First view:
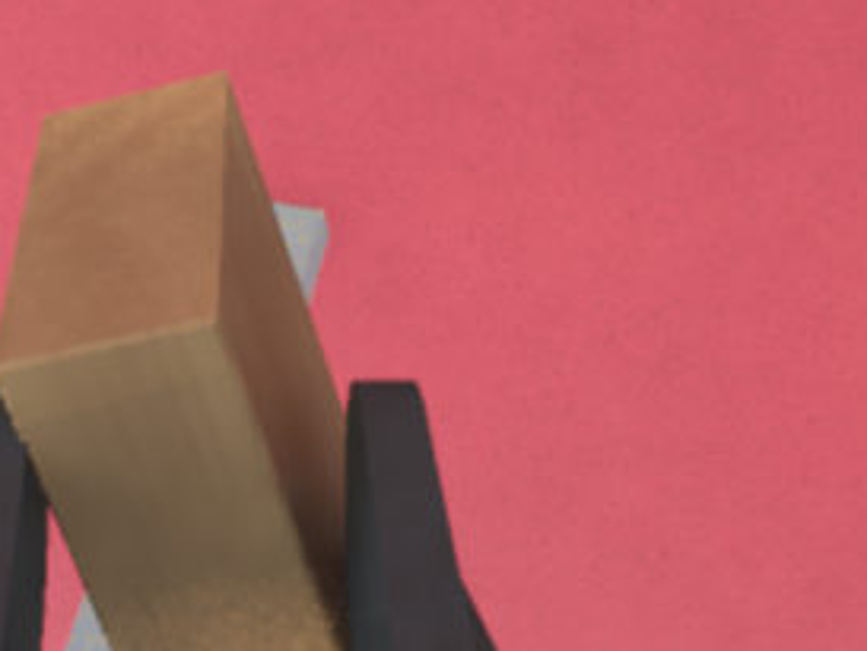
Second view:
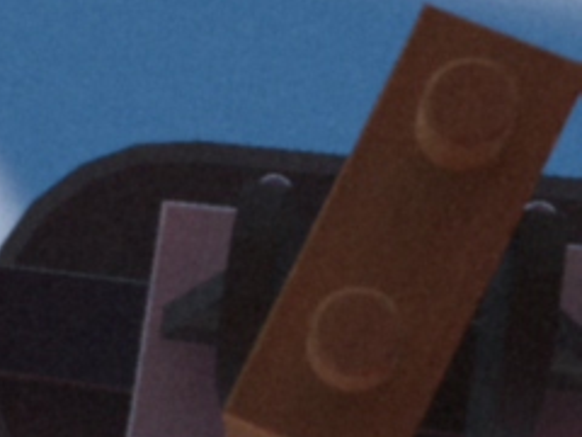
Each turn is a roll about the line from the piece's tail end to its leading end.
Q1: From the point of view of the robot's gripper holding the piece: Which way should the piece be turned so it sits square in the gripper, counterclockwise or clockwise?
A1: Clockwise
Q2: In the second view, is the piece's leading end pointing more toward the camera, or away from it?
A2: Toward
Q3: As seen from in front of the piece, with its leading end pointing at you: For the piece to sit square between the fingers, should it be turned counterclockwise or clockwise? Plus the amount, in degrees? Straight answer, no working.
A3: Counterclockwise, 17.1°
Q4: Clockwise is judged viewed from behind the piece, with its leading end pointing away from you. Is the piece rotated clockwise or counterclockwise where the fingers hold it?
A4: Counterclockwise
